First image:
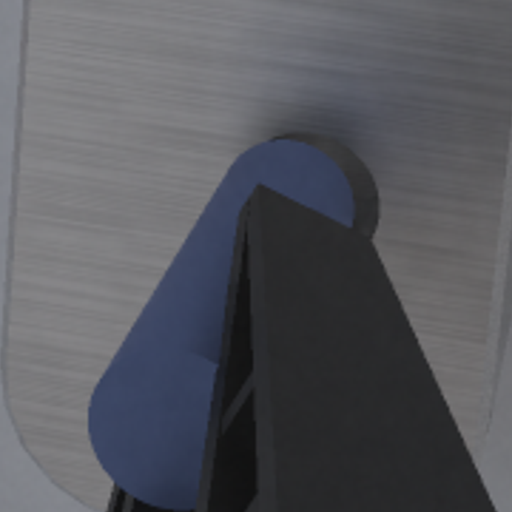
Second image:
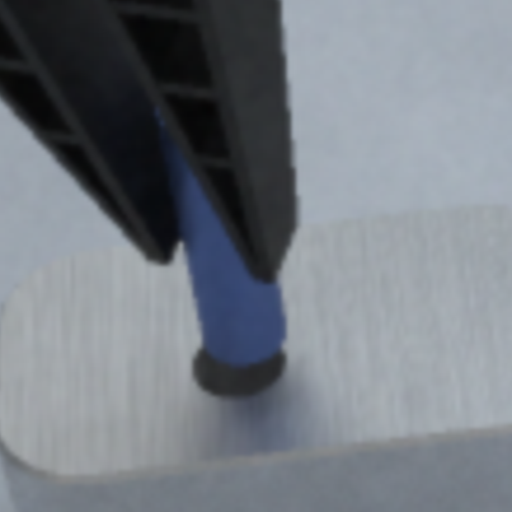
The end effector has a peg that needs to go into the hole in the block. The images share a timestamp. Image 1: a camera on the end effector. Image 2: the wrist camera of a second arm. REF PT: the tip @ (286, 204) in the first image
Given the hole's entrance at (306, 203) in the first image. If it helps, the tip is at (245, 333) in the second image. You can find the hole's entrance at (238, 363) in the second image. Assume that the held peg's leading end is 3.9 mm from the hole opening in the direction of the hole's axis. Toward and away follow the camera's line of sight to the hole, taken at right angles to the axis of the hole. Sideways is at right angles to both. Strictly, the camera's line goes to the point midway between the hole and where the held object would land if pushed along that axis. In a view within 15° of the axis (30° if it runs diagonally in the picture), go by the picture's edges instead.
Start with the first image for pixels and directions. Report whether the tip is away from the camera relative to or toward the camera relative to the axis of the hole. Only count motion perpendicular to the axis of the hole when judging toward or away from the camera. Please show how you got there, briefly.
The first image: tip at (286, 204), hole at (306, 203)
The second image: tip at (245, 333), hole at (238, 363)
Let g be the gap along the axis, d the offset away from the first image's camera, and s the offset to the right in the first image
s ≈ -1.2 mm
In the first image it looks 0.7 mm out along the axis: 0.39 g + 0.92 d + 0.01 s = 0.7
In the second image it looks 3.2 mm out along the axis: 0.69 g + 0.31 d - 0.65 s = 3.2
Solving: g = 3.9 mm, d = -0.9 mm
So: Toward
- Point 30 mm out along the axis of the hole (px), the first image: (216, 387)
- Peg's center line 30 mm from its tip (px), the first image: (189, 394)
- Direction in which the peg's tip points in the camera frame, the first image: [0.21, -0.19, 0.96]
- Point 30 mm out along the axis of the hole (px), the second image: (200, 168)
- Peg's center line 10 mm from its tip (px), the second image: (233, 270)
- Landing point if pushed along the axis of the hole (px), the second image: (249, 357)
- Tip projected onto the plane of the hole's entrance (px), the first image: (296, 185)

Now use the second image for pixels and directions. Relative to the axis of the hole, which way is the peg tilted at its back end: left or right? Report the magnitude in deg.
0°

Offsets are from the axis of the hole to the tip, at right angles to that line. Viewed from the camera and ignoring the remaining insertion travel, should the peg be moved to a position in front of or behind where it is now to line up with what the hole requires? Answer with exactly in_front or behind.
in_front

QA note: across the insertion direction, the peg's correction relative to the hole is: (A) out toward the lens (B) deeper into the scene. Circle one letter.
A
